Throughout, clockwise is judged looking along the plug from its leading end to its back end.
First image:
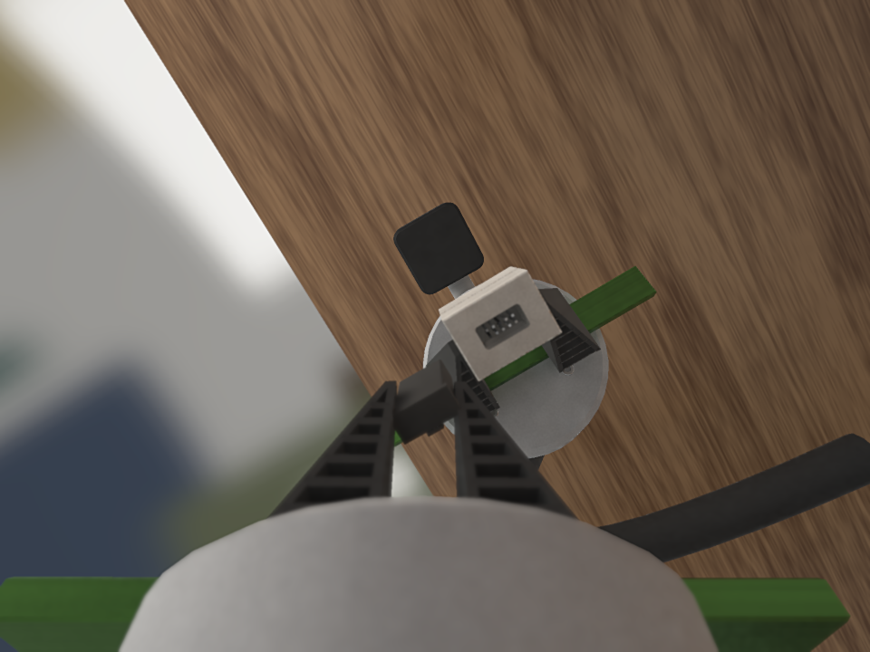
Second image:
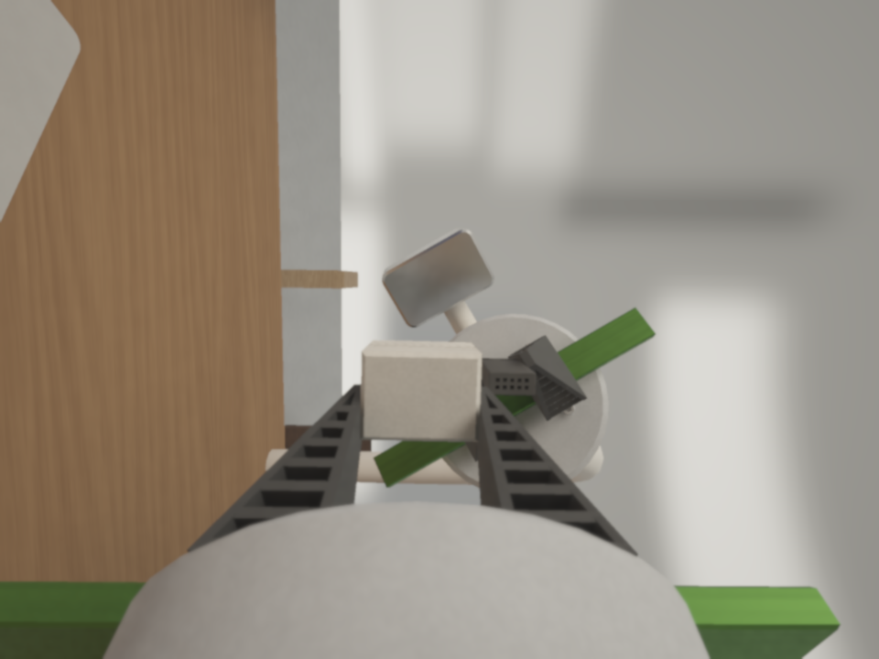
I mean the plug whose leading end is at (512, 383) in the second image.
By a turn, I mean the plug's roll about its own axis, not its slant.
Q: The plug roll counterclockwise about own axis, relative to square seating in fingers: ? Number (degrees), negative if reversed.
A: -31.3
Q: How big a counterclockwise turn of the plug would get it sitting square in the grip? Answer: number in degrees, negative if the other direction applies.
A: 31.3
